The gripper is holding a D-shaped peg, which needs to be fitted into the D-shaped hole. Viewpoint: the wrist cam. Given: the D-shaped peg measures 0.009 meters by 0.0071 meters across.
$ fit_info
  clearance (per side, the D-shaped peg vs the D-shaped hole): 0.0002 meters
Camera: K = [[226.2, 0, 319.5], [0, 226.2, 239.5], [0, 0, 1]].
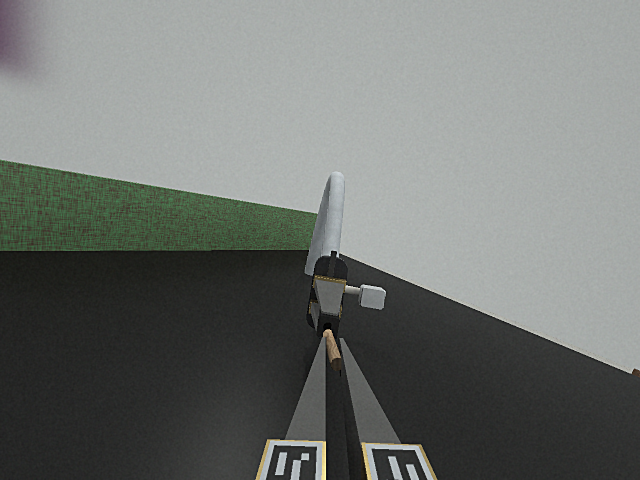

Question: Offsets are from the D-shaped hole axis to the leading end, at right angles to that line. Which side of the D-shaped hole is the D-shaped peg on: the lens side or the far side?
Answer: the lens side
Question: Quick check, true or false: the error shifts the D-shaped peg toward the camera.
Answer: True
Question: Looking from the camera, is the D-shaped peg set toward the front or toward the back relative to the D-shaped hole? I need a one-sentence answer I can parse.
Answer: It is set toward the front.
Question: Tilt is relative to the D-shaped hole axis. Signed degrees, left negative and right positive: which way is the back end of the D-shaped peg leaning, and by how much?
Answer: +8°
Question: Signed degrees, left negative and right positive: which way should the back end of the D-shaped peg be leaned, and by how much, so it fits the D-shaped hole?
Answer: -8°
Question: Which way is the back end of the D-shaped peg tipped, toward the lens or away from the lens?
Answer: Away from the lens
